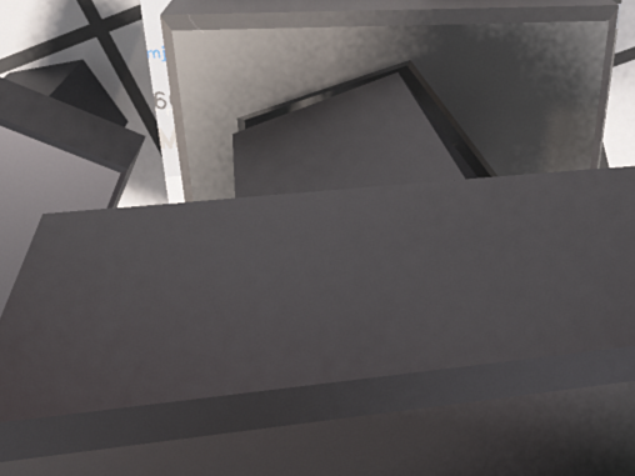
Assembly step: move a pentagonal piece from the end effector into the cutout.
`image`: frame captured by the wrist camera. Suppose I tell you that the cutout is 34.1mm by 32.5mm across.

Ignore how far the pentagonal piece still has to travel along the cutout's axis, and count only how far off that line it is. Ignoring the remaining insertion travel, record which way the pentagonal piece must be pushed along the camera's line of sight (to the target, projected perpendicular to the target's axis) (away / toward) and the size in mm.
Away, 2 mm
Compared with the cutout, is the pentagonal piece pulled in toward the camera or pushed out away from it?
Pulled in
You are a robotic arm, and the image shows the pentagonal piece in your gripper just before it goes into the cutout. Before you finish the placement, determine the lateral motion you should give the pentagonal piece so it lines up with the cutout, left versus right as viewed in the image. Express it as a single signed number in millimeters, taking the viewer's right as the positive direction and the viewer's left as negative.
+1 mm
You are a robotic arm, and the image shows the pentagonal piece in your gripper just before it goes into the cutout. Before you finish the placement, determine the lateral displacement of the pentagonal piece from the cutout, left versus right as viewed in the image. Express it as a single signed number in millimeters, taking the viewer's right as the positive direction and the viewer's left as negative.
-1 mm
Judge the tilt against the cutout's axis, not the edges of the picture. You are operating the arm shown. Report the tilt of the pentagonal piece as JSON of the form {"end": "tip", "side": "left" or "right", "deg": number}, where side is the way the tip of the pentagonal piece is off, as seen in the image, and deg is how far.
{"end": "tip", "side": "left", "deg": 7}
